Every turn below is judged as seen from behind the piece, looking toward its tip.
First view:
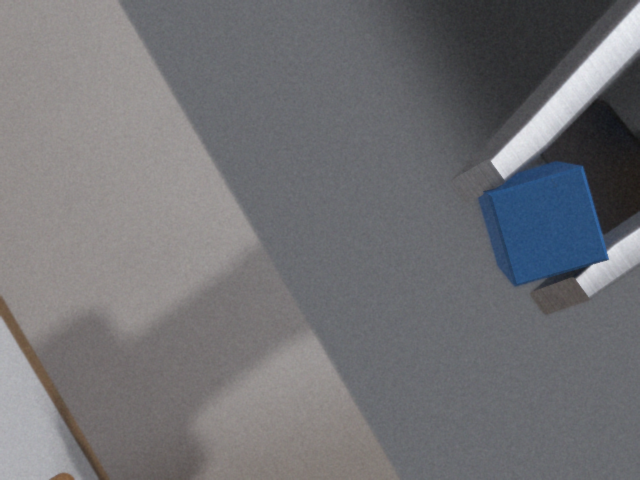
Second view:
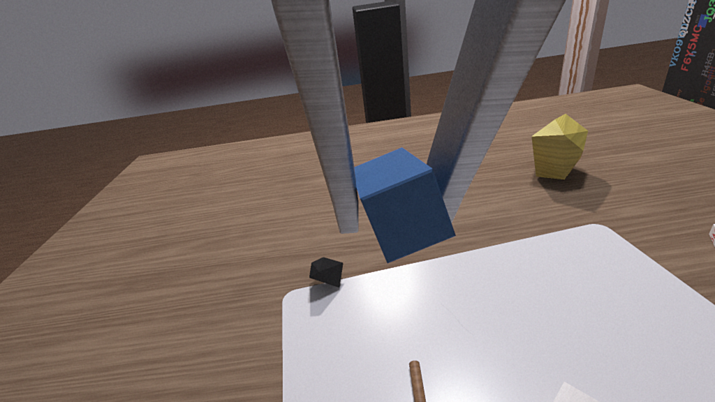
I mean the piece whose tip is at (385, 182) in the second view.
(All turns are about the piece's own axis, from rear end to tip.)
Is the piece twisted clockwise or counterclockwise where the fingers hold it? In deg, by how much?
19 deg counterclockwise
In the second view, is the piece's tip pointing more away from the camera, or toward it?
Away
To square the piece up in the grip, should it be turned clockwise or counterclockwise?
Clockwise
